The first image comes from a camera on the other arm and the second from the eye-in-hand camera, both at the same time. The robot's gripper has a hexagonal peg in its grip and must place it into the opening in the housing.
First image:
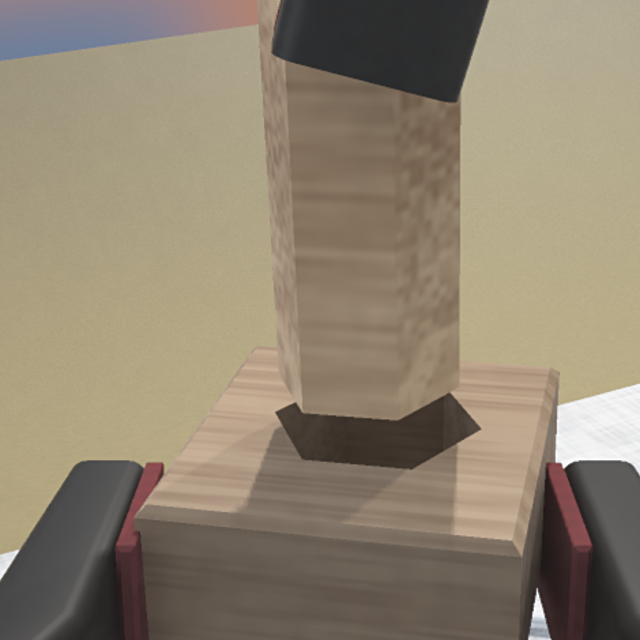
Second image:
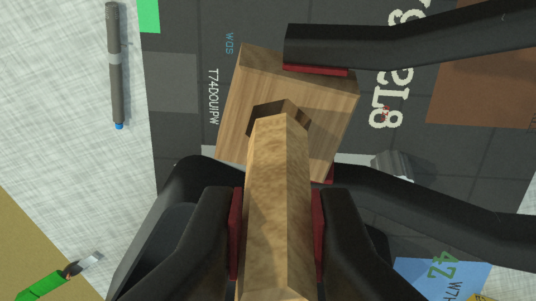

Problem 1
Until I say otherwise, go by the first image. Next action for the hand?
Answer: It's lined up and straight, so guide it straight in.
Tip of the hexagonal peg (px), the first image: (367, 380)
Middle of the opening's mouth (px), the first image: (376, 420)
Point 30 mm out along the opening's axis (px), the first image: (371, 114)
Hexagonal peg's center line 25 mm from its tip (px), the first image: (360, 122)
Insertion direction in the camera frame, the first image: [0.02, 0.91, 0.42]
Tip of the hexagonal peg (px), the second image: (277, 137)
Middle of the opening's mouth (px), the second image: (278, 127)
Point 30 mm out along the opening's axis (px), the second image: (277, 192)
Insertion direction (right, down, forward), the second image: [0.02, -0.58, 0.81]
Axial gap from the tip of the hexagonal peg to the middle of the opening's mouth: 4 mm
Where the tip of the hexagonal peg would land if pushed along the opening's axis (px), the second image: (277, 129)
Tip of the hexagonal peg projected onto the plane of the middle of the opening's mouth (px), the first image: (368, 420)
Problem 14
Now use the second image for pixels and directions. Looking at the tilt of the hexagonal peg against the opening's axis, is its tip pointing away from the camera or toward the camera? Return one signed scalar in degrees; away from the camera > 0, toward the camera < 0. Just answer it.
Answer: 0
